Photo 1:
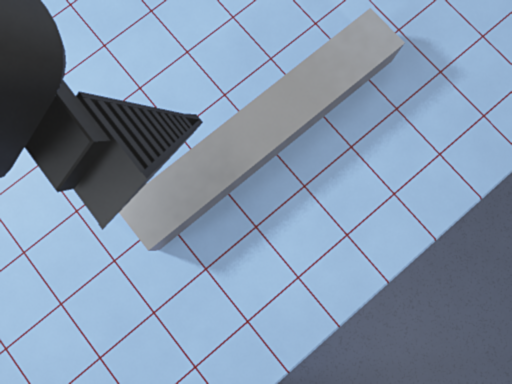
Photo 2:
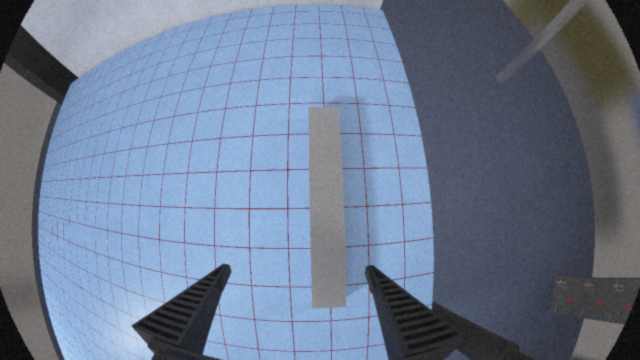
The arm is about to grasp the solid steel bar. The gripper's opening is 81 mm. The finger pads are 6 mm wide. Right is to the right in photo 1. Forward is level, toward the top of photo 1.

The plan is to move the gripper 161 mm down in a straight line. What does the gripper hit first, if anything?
The solid steel bar
